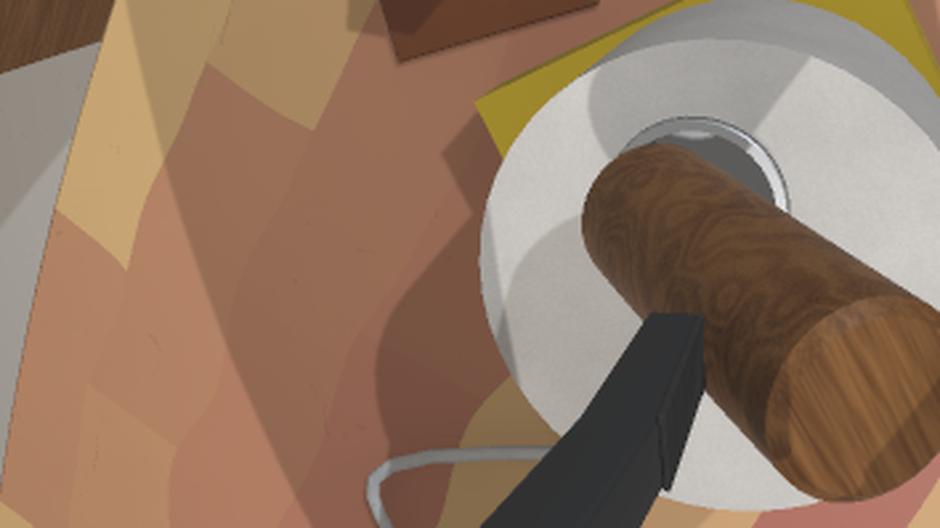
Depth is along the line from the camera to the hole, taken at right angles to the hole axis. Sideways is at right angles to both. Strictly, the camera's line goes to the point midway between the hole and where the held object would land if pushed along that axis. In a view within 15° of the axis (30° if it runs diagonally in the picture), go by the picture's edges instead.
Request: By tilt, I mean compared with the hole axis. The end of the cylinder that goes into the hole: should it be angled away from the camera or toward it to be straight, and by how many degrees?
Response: Toward the camera, 18°
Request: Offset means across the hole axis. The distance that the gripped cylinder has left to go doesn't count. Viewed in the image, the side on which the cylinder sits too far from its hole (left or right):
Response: Left
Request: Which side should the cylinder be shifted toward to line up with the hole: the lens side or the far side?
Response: the far side
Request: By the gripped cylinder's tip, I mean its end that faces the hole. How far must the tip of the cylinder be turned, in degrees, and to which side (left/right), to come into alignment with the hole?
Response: 25 degrees, right
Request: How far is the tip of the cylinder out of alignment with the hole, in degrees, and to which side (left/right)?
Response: 25 degrees, left
